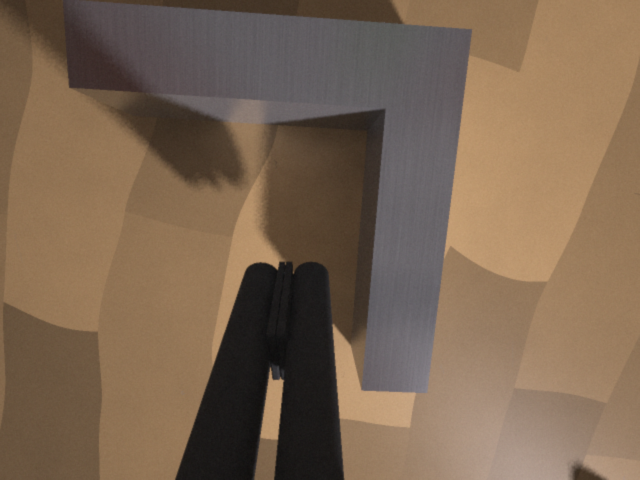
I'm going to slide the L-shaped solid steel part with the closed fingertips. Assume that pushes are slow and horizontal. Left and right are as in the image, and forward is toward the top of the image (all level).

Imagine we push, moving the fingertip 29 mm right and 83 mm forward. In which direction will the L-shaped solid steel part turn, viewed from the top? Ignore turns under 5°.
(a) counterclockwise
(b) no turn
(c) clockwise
b

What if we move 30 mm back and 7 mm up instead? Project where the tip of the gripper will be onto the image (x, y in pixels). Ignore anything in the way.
[287, 369]

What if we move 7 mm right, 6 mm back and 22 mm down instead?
[307, 280]
